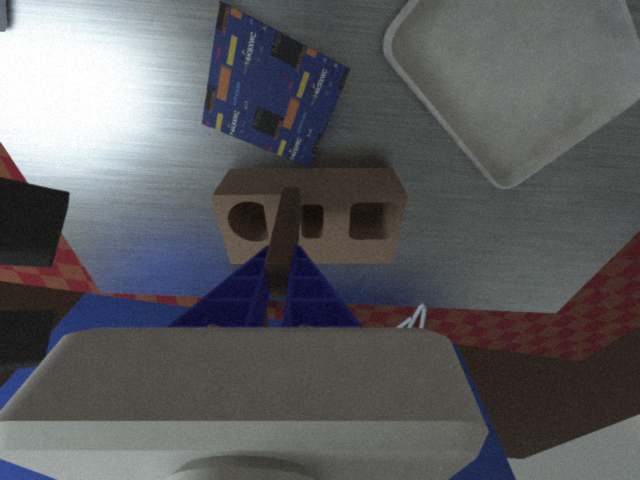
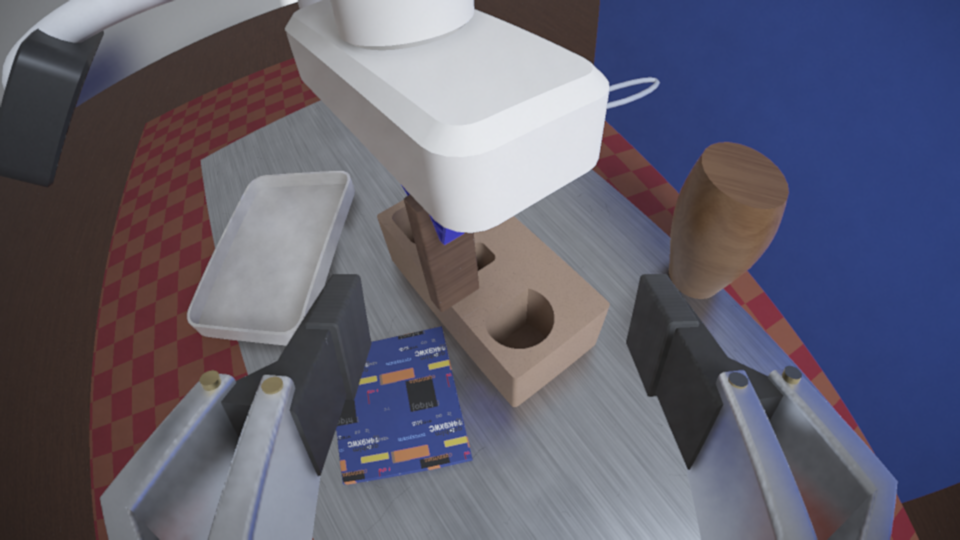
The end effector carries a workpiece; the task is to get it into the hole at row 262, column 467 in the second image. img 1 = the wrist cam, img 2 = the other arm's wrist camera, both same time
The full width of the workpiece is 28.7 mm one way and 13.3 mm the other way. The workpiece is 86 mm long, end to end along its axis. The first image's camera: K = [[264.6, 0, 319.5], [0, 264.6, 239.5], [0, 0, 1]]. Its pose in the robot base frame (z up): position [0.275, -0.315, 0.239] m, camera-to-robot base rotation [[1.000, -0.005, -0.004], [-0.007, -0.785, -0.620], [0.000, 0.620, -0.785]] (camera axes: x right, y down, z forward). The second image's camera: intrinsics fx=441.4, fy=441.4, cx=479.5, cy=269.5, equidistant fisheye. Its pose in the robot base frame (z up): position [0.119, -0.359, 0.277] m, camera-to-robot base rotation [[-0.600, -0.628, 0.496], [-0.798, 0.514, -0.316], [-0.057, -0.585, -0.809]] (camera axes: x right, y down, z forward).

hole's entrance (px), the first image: (312,222)
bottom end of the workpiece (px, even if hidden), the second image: (455,293)
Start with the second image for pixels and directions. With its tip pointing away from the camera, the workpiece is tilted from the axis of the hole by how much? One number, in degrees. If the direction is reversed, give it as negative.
0.0
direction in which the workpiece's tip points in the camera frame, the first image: [0.00, -0.62, 0.78]
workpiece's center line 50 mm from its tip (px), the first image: (285,241)
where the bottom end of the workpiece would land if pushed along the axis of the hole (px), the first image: (292,201)
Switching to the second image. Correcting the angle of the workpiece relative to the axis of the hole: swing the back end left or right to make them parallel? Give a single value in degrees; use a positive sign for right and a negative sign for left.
0.0
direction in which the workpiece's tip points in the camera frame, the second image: [0.06, 0.58, 0.81]
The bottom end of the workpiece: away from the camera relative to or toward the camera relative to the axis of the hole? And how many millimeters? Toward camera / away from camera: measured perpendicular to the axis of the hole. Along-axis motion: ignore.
toward, 23.5 mm
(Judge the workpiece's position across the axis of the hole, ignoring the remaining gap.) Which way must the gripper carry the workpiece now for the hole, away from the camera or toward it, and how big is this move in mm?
Away from the camera, 23.5 mm.
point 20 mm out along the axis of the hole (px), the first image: (311,236)
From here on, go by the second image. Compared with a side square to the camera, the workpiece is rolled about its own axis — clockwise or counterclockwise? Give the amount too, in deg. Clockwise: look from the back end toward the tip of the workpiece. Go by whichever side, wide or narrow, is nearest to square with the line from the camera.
counterclockwise, 25.7 degrees
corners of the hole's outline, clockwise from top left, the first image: (299,204), (323,204), (323,238), (301,238)
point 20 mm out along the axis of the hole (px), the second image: (465,242)
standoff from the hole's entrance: 2.4 mm
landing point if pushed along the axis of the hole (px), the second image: (455,295)
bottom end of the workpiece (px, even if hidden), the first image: (292,203)
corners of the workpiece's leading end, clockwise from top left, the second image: (430,298), (467,275), (479,288), (441,312)
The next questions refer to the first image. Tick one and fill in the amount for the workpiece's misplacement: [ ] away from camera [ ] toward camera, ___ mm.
Toward camera, 18.4 mm
